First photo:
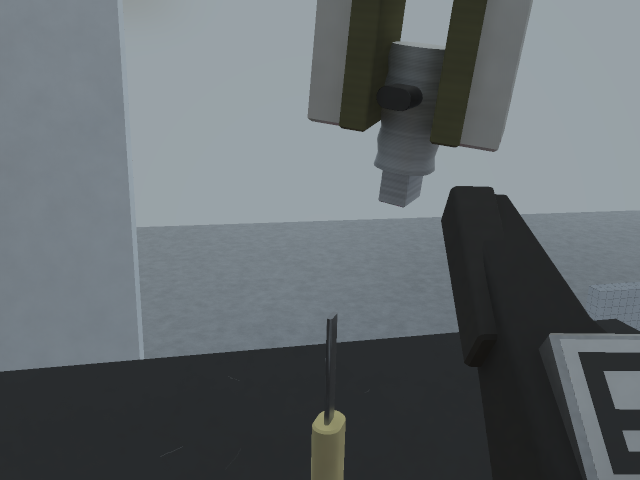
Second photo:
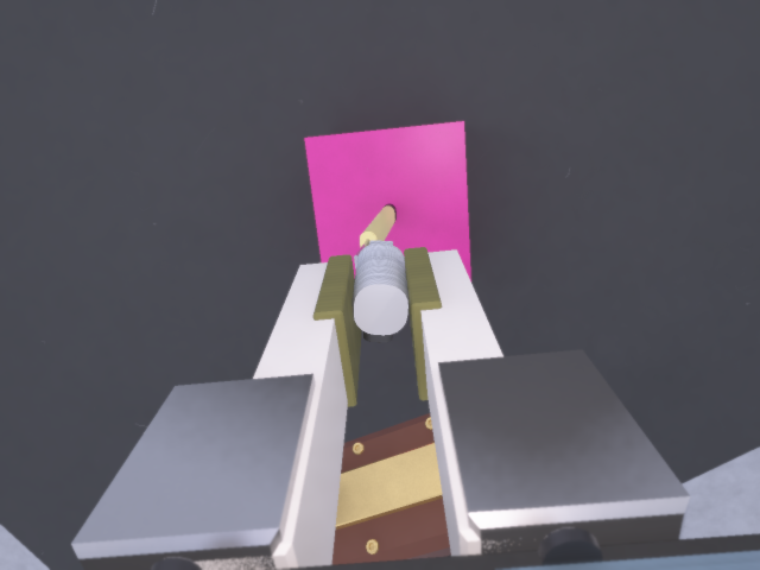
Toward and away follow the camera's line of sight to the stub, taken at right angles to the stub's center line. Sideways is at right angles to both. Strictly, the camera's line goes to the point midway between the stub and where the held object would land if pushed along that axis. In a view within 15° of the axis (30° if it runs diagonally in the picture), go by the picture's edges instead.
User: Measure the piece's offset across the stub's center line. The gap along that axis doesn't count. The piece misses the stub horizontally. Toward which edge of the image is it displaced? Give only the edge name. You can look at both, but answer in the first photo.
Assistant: right
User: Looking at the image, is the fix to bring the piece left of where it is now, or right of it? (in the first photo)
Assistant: The fix is to bring it left.
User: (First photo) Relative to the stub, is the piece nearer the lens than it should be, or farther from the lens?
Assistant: Farther
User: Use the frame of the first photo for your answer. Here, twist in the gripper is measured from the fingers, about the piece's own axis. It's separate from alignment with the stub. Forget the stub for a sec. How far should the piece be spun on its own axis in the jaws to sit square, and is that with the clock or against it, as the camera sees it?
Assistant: 9 degrees against the clock
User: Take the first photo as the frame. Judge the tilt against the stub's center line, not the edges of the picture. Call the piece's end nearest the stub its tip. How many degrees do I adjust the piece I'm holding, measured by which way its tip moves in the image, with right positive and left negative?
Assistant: 5°
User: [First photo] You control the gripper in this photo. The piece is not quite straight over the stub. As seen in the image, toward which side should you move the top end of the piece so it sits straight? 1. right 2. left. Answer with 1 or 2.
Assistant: 2
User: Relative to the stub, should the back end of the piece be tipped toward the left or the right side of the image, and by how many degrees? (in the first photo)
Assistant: Toward the left side, 5 degrees
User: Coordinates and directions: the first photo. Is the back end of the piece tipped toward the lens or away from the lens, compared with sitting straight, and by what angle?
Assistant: Toward the lens, 8°
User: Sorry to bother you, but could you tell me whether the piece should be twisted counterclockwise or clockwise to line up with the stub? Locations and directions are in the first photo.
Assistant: Counterclockwise
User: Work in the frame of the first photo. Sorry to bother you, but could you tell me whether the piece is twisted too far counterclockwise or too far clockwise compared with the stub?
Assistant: Clockwise
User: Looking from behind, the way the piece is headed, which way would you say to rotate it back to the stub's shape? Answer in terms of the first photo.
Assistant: Counterclockwise.
